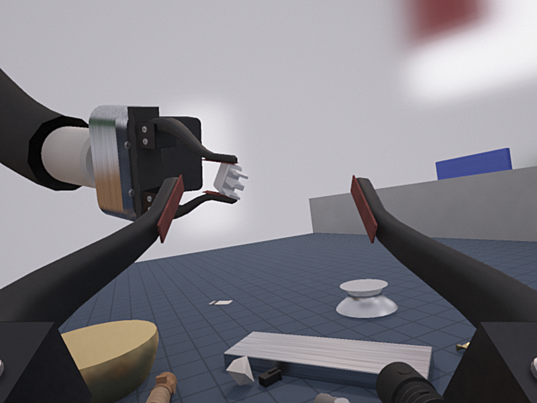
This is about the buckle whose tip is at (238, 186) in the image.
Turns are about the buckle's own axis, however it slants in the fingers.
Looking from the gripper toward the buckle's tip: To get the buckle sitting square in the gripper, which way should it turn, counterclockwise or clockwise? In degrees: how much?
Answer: clockwise, 21 deg
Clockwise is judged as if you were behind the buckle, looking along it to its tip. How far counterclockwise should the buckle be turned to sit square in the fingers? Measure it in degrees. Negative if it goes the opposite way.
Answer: -21
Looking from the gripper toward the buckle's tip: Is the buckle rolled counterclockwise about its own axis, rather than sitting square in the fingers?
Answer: yes
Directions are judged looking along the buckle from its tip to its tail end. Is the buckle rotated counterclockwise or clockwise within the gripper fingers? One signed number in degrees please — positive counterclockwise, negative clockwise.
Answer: -21
